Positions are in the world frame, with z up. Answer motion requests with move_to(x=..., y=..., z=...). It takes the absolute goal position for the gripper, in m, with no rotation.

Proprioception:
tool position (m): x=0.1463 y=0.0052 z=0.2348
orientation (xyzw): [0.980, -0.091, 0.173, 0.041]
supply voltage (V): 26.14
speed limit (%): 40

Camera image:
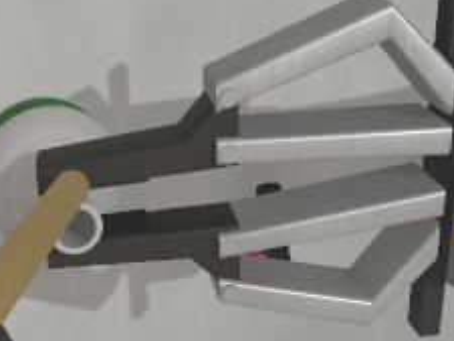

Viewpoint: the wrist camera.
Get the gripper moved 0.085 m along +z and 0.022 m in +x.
move_to(x=0.1683, y=0.0052, z=0.3198)
